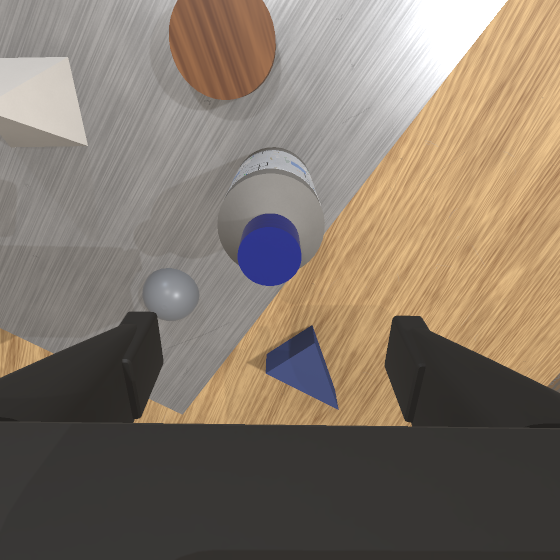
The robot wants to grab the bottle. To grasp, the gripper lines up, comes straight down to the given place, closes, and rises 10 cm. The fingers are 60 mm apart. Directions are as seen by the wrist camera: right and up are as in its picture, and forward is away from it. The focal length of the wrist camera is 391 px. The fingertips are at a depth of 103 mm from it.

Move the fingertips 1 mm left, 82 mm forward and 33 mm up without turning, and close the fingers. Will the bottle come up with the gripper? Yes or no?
Yes

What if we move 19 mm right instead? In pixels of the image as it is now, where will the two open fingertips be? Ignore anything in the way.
[234, 338] and [460, 341]

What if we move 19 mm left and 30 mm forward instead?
[132, 325] and [308, 328]

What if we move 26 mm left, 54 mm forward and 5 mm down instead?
[137, 331] and [286, 334]

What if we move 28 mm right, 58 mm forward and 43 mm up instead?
[272, 214] and [417, 216]

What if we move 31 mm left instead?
[42, 338] and [270, 341]

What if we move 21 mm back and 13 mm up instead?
[130, 292] and [414, 296]

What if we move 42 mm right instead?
[319, 338] and [544, 341]

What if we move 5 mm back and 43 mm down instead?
[155, 513] and [392, 515]
